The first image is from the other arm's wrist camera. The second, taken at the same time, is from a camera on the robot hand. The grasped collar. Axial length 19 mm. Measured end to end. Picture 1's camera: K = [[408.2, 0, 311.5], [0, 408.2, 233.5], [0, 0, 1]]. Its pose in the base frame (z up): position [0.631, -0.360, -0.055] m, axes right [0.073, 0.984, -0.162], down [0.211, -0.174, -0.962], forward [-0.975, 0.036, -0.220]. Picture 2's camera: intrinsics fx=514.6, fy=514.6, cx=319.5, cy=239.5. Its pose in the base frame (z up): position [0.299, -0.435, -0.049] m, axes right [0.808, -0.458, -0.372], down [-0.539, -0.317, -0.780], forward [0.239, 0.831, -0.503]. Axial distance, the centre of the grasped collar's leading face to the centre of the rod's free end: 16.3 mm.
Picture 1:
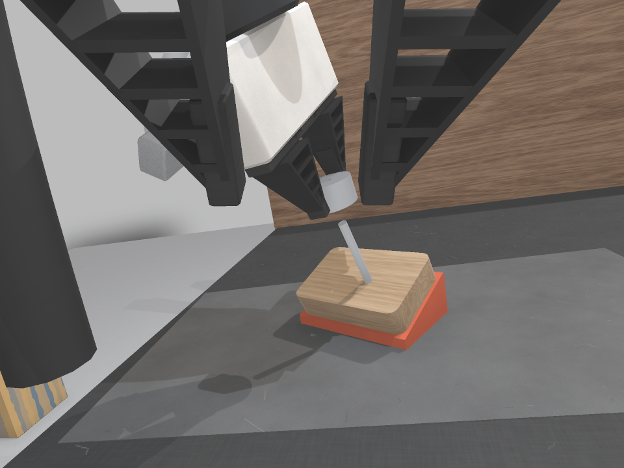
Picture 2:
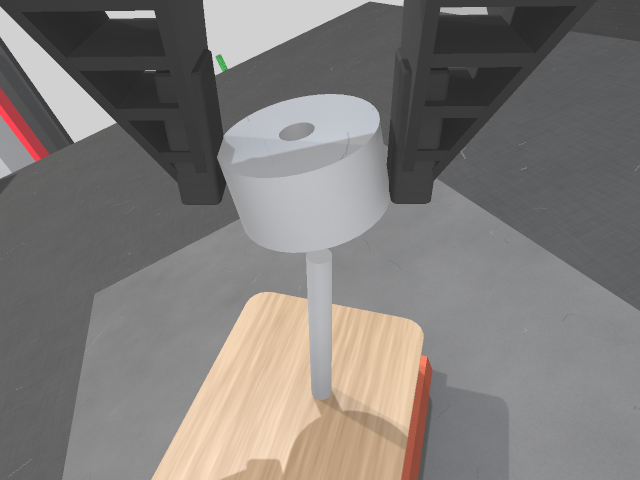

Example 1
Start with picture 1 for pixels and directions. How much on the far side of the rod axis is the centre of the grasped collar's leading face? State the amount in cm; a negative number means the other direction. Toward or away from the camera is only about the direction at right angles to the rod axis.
0.06

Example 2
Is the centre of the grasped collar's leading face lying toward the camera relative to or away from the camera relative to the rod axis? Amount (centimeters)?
Away, 0.06 cm

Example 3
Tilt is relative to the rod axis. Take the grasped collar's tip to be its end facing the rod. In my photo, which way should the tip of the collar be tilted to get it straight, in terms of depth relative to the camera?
Away from the camera

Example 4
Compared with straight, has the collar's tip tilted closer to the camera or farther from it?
Closer to the camera.

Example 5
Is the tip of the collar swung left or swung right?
It's swung left.

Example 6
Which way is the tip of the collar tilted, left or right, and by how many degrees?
Left, 6 degrees
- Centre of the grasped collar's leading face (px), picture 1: (334, 204)
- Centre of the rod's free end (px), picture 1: (342, 222)
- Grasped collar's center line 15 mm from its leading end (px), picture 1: (328, 186)
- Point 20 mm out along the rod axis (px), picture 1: (332, 201)
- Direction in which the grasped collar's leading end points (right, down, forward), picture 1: [0.32, 0.89, 0.32]
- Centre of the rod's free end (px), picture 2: (319, 255)
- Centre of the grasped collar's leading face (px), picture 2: (315, 203)
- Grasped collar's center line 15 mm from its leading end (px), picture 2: (301, 149)
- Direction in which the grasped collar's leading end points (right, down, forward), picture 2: [0.20, 0.76, 0.61]
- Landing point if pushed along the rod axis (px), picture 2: (316, 255)
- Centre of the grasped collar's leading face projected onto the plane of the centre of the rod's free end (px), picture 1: (342, 222)
